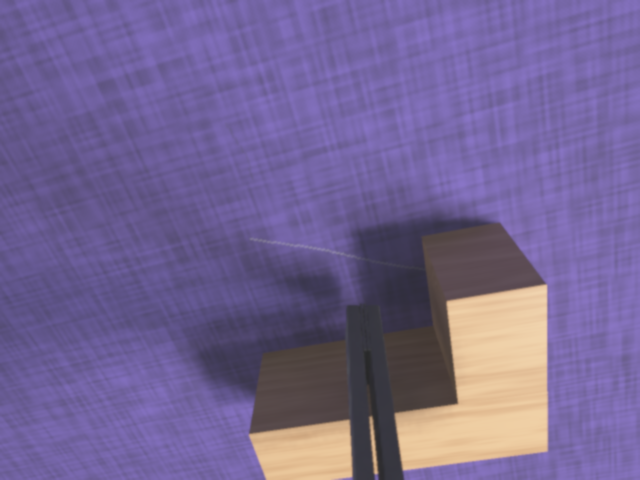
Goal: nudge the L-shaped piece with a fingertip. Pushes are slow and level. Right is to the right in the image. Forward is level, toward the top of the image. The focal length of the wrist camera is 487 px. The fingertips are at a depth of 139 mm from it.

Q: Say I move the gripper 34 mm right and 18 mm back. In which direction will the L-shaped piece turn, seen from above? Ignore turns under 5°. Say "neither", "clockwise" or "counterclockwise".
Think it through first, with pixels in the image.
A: The push goes from [361, 320] to [471, 370].
In the image, it goes mostly right.
The center of mass is at [415, 373]. Projected to the push's height, it's at [414, 367].
The push's line passes above the center of mass.
Pushing right, above the center of mass, turns it clockwise.
Answer: clockwise

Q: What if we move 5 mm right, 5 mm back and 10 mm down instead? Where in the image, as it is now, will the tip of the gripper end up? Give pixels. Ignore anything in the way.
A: [376, 315]

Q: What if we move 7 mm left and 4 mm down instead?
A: [335, 312]
